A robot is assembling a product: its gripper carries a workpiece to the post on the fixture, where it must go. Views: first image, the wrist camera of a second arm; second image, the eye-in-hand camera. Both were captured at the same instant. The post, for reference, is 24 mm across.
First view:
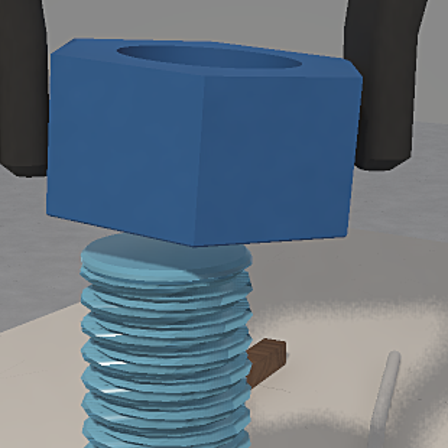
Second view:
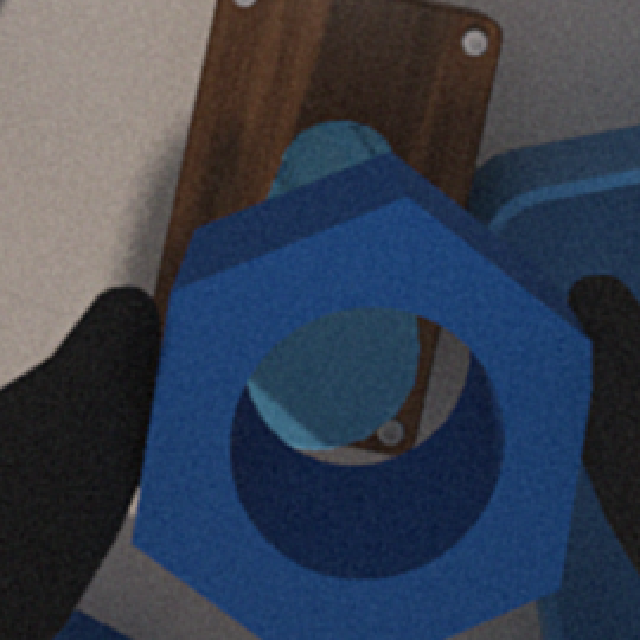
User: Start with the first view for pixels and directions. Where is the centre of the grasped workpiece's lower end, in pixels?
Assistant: [199, 208]

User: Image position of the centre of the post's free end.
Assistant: [166, 248]

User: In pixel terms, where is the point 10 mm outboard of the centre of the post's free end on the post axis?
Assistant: [166, 175]

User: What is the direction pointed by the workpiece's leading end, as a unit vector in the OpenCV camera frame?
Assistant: [-0.08, 0.96, 0.28]

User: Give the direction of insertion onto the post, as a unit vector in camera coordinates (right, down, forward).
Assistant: [-0.02, 0.96, 0.29]

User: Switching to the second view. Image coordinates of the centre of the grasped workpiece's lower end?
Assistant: [357, 352]

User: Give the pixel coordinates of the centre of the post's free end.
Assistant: [316, 351]

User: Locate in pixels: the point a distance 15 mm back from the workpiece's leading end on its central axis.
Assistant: [365, 416]

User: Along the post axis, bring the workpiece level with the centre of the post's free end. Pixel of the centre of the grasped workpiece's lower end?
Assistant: [358, 335]

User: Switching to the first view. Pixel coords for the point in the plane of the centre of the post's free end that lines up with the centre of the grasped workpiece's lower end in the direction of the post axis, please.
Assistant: [199, 244]

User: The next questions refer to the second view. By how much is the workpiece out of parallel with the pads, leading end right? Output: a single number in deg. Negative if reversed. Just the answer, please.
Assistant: -3

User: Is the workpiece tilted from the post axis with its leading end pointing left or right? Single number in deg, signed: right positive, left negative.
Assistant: -3

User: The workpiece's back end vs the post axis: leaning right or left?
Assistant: right

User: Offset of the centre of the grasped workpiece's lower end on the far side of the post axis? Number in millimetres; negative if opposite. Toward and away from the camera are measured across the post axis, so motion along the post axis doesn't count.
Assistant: -2.2

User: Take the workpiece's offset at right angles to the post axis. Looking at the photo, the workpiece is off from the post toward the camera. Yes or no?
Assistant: Yes
